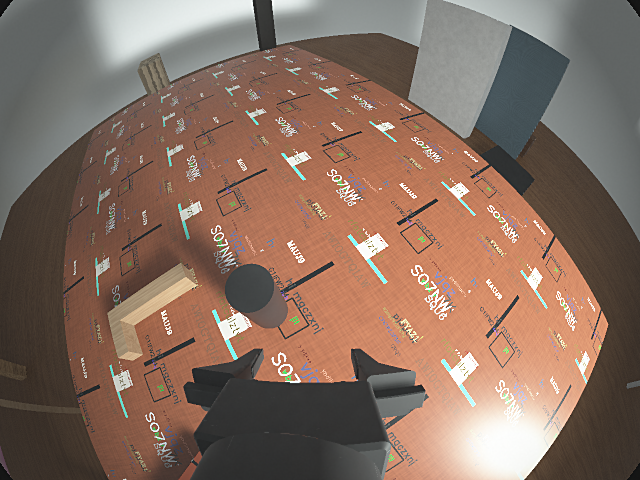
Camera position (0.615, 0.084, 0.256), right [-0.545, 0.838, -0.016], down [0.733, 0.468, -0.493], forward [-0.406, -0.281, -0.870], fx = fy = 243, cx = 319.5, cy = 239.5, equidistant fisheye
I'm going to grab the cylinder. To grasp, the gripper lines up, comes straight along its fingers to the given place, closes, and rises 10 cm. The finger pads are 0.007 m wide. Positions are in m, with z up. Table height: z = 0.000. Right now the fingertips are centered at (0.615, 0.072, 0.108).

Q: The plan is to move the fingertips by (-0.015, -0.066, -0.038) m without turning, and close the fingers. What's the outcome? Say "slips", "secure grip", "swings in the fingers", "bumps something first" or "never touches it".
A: secure grip

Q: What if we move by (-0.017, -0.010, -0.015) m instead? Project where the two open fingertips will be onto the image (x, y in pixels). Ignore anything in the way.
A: (271, 325) and (348, 325)

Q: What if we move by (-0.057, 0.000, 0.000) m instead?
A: (314, 280) and (393, 277)

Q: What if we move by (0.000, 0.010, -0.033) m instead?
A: (285, 363) and (357, 362)

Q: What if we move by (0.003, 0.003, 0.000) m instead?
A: (263, 360) and (351, 360)
